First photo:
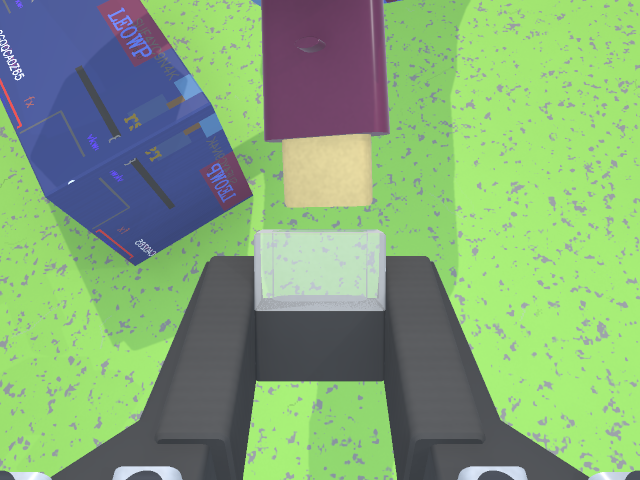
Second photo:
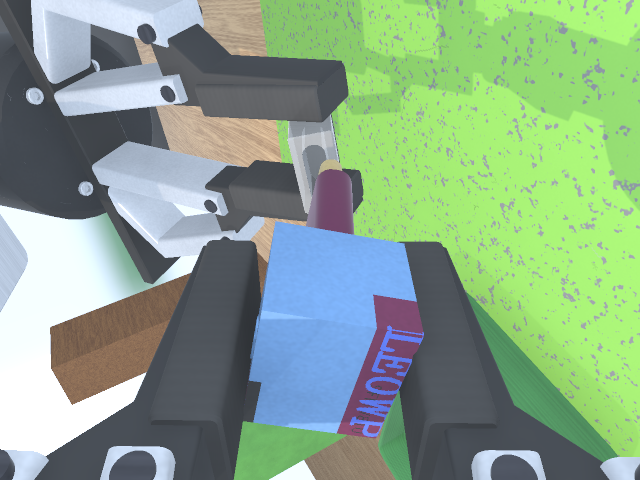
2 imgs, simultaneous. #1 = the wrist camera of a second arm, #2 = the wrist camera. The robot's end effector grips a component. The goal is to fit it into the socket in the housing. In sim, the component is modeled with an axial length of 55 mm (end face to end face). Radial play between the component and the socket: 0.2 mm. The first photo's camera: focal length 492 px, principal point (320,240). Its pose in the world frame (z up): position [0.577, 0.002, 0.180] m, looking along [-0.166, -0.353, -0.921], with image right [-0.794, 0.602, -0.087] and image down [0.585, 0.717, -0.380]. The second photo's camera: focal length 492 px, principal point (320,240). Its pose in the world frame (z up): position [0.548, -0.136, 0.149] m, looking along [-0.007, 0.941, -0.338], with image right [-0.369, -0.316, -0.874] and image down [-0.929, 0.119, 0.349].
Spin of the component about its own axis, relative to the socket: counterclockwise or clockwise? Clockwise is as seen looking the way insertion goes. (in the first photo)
clockwise

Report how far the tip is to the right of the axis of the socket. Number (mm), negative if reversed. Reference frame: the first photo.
1.3

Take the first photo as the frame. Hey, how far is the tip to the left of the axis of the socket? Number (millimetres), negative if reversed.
-1.3

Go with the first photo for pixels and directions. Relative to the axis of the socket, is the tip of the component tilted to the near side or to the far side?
far side

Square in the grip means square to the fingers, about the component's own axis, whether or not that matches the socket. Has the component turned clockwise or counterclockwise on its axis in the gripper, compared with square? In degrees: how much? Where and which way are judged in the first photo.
11° clockwise

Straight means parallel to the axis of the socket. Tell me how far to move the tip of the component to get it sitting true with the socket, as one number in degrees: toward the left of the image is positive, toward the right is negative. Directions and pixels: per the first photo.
2°

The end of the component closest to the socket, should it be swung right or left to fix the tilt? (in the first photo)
It should be swung left.

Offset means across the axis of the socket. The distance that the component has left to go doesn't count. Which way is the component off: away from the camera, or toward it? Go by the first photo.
away

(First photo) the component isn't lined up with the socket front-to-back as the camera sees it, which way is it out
back, away from the camera
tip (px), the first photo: (327,206)
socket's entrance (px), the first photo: (319,230)
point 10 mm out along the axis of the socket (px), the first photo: (319,170)
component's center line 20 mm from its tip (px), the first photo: (323,85)
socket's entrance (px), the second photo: (318,175)
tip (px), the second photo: (326,187)
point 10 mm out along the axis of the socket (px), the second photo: (319,197)
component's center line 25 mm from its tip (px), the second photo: (325,253)
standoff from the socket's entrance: 4.2 mm
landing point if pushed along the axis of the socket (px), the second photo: (325,178)
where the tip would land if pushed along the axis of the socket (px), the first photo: (327,230)
